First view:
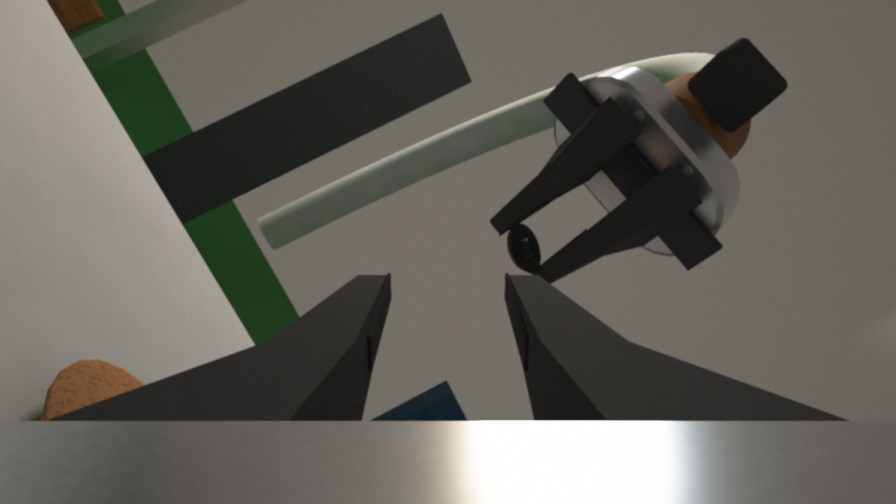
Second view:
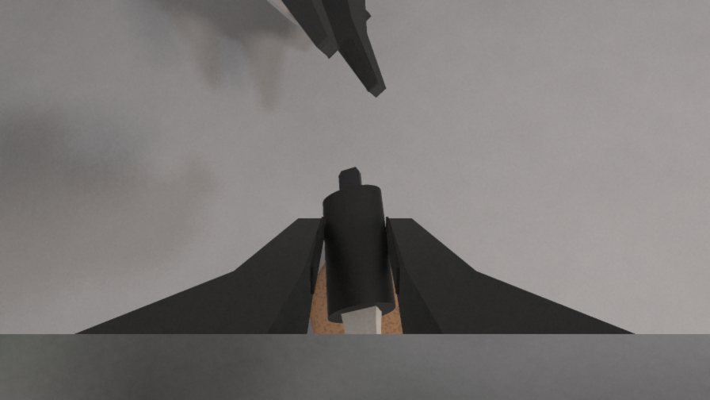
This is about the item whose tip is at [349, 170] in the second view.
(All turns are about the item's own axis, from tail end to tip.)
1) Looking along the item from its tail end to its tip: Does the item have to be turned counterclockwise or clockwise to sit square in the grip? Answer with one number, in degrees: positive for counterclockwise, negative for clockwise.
-21

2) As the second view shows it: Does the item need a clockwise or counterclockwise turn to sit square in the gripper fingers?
clockwise

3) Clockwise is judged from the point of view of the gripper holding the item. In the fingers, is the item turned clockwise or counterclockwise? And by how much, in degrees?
counterclockwise, 21 degrees
